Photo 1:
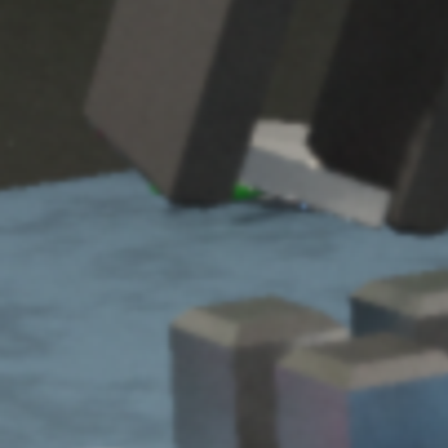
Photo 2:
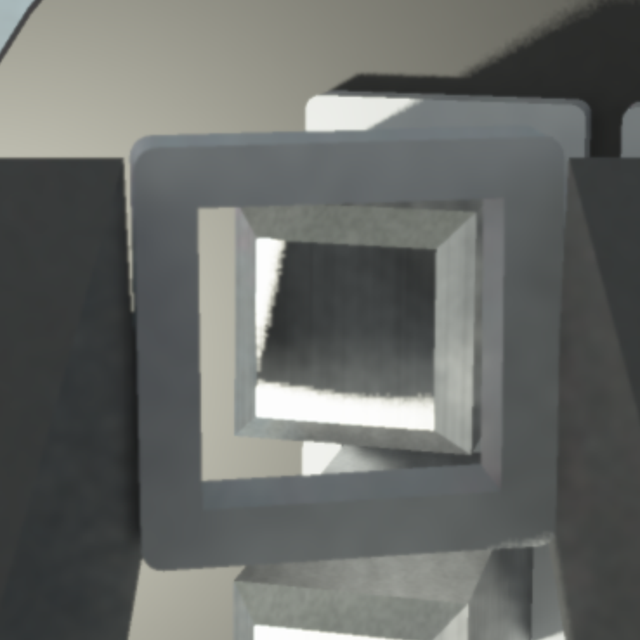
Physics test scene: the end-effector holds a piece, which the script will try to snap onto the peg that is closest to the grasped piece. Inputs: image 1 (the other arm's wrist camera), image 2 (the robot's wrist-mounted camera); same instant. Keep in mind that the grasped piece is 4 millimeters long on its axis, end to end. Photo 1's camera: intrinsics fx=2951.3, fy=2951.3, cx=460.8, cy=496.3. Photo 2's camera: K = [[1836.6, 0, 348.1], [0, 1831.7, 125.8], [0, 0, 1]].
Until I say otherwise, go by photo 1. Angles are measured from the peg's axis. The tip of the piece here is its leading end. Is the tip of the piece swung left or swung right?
It's swung left.

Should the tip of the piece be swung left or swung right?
It should be swung right.

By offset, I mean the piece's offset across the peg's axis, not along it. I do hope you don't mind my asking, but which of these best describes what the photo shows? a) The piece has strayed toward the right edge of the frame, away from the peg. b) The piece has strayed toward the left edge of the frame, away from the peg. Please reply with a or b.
a

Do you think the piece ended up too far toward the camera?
No

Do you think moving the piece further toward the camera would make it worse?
No

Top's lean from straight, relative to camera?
11° away from the camera.

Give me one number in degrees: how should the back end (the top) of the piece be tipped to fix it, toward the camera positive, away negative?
+11°

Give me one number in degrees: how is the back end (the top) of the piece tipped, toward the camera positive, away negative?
-11°
